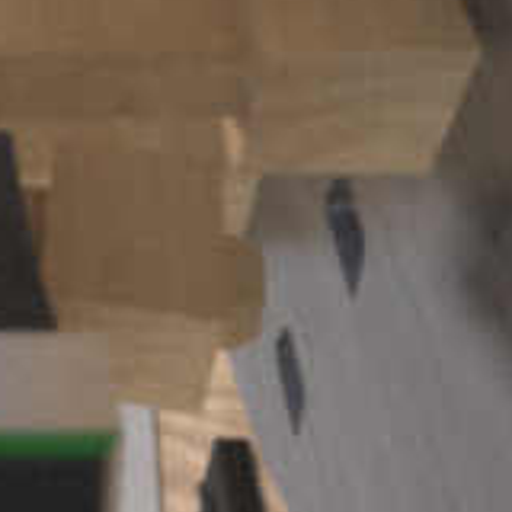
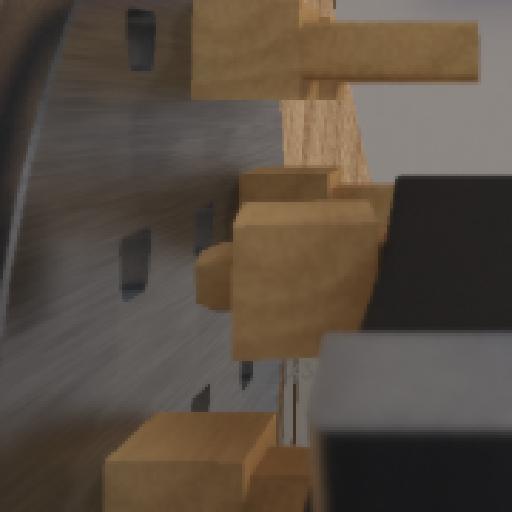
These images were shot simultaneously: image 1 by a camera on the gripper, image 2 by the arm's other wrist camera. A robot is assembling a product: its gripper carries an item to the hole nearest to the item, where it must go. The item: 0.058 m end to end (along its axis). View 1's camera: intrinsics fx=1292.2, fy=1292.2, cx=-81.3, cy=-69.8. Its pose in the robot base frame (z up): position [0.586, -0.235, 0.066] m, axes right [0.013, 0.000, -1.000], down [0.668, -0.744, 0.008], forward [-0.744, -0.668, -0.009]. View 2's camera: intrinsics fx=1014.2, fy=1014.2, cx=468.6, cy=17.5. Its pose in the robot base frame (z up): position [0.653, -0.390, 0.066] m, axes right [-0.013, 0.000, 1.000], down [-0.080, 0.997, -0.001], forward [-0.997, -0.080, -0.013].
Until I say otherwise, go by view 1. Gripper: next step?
Swing the item's tail end 8° toward the bottom of the picture and 6° toward the viewer, pivoting on its tip. Roll it 2° clockwise, as seen from its tail end. Move the item 6.9 mm toward the top of the picture and 5.1 mm away from the viewer. Then slide it straight in.
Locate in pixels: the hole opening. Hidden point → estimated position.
(345, 229)
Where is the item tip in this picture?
(260, 291)
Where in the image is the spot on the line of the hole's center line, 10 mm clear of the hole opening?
(262, 230)
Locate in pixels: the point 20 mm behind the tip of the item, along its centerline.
(86, 267)
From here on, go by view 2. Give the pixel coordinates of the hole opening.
(135, 264)
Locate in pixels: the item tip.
(198, 277)
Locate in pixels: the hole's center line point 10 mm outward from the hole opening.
(200, 264)
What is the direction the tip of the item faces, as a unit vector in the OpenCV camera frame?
[-0.99, -0.01, -0.16]
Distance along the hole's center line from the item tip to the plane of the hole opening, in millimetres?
12.1 mm
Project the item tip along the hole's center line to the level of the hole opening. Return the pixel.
(115, 277)
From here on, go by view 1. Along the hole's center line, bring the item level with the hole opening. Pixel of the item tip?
(365, 290)
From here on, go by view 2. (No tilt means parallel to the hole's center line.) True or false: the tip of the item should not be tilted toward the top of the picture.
False
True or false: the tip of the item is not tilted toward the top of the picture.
True
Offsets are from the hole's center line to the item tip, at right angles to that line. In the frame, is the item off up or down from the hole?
down
